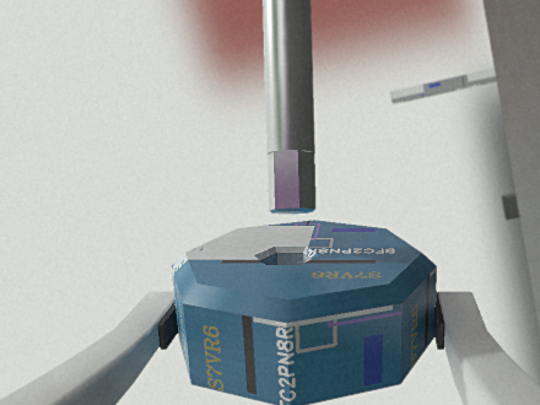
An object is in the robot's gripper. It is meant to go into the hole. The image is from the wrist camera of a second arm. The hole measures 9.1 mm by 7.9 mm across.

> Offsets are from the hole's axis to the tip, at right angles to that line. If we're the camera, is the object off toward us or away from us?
away from us
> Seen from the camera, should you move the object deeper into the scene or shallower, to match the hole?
Shallower
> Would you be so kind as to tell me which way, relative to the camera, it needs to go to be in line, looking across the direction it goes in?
Toward the camera
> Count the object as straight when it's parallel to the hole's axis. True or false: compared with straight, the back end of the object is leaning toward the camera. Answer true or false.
false
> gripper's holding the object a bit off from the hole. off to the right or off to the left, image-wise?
to the right
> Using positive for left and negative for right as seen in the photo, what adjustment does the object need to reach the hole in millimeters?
+1.3 mm
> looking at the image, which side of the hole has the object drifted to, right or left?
right
